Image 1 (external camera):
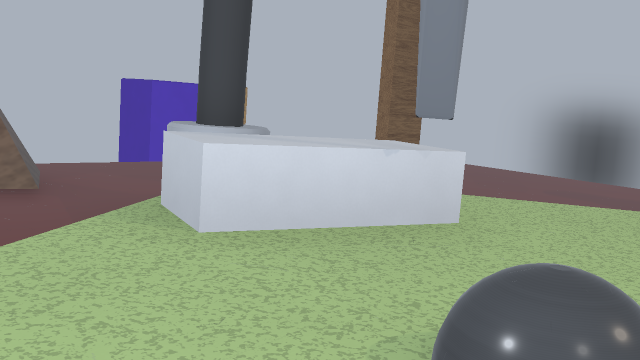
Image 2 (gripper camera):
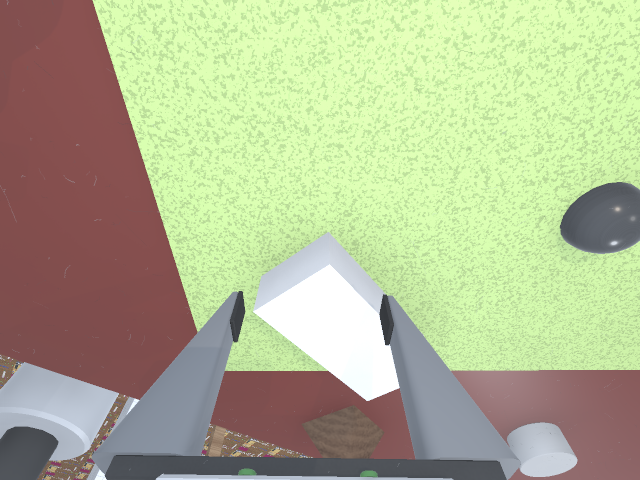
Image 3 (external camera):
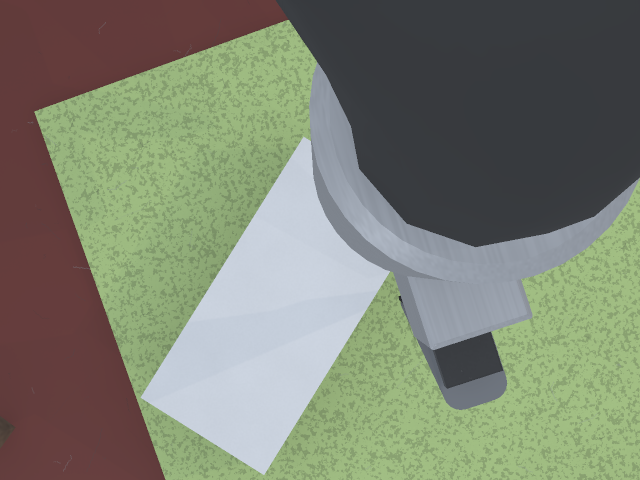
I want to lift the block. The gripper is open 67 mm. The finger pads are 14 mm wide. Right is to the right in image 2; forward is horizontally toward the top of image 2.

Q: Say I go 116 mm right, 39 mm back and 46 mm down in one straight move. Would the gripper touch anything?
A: Yes
